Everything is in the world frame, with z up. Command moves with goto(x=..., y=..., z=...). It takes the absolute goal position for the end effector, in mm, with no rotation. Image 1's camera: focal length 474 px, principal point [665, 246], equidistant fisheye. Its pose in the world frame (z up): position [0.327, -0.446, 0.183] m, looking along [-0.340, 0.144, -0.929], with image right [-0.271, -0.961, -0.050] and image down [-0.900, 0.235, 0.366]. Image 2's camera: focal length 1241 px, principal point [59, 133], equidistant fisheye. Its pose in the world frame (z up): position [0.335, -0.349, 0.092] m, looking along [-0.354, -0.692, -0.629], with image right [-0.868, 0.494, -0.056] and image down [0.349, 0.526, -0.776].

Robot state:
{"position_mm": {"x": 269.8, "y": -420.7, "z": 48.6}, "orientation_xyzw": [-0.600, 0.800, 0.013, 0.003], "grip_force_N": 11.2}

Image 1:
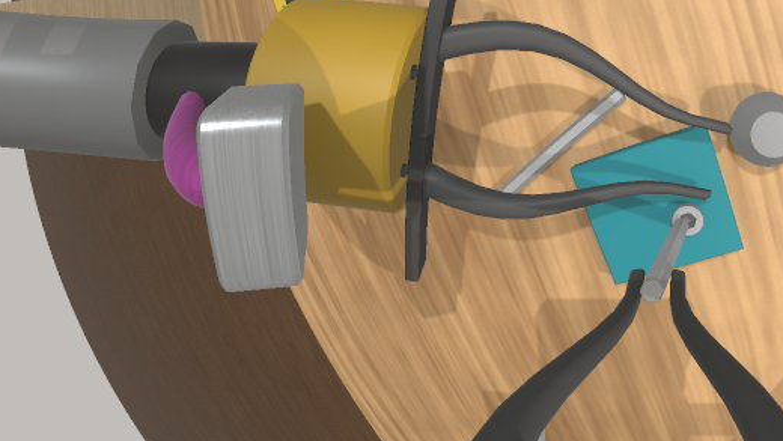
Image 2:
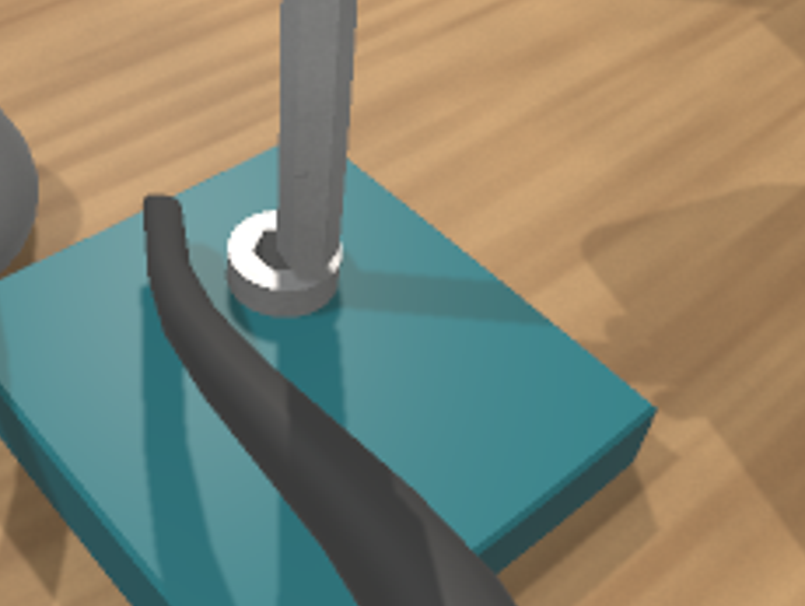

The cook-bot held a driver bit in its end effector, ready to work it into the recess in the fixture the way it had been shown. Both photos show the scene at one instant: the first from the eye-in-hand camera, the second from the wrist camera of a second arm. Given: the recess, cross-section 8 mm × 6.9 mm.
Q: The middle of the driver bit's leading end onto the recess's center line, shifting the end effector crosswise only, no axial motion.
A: goto(x=270.5, y=-423.9, z=48.6)
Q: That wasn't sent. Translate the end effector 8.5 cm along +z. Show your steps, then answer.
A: Now at {"x": 269.8, "y": -420.7, "z": 48.6}
Move by {"x": 0.0, "y": 0.0, "z": 85.0}
x: 269.8 + 0.0 = 269.8
y: -420.7 + 0.0 = -420.7
z: 48.6 + 85.0 = 133.6
=> goto(x=269.8, y=-420.7, z=133.6)
